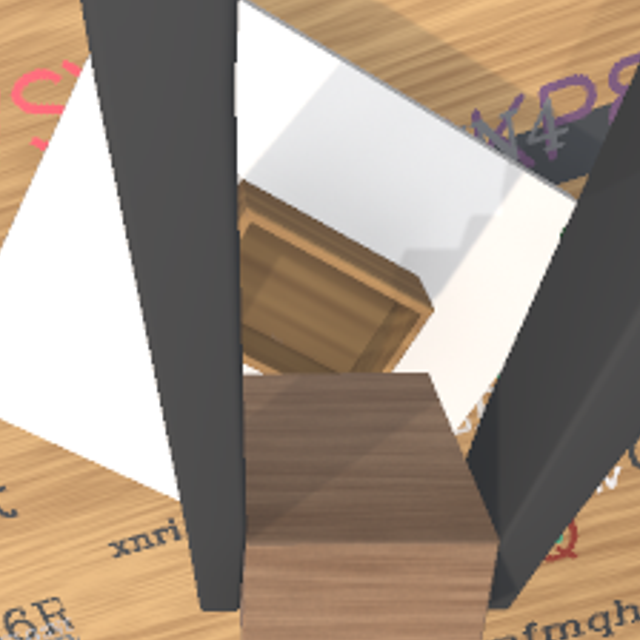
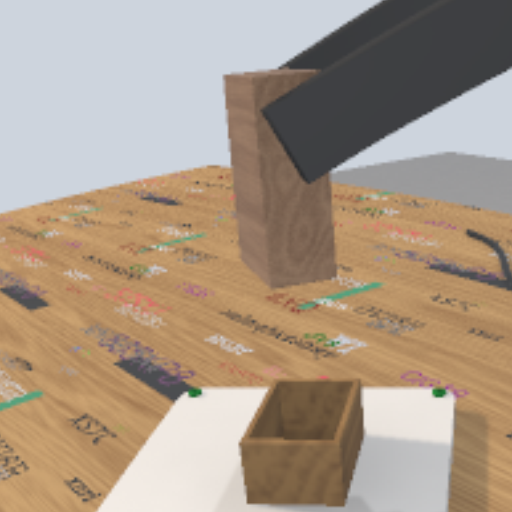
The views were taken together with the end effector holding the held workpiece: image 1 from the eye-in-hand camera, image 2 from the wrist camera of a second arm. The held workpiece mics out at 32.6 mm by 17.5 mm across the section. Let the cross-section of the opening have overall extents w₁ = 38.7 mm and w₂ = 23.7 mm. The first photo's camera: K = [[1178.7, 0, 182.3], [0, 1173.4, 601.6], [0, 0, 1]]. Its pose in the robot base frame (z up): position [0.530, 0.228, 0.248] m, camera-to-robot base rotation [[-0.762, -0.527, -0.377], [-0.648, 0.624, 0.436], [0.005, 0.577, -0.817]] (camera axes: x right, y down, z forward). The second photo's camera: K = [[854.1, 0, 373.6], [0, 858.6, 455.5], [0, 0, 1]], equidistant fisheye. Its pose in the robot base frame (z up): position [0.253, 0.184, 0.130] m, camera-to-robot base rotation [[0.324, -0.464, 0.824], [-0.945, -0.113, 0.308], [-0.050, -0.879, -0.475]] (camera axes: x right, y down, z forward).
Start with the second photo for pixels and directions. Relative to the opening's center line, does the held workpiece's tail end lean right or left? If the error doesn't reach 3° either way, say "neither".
neither
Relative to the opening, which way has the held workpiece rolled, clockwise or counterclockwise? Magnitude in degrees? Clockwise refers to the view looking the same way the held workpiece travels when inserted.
counterclockwise, 28°
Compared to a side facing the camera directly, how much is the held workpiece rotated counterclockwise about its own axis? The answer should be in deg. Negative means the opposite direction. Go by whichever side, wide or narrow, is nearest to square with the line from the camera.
15
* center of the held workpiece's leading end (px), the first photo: [325, 420]
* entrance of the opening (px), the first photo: [305, 320]
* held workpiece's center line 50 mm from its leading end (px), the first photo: [364, 587]
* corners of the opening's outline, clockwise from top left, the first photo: [250, 221], [421, 314], [355, 411], [190, 327]
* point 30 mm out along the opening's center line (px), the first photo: [321, 385]
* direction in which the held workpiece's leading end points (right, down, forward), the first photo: [0.00, -0.58, 0.82]
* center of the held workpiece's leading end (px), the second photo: [286, 269]
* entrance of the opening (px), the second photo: [303, 408]
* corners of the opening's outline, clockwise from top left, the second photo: [278, 381], [353, 380], [333, 439], [247, 439]
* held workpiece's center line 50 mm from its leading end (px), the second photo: [271, 82]
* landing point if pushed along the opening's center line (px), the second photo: [299, 408]
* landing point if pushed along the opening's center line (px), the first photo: [304, 326]
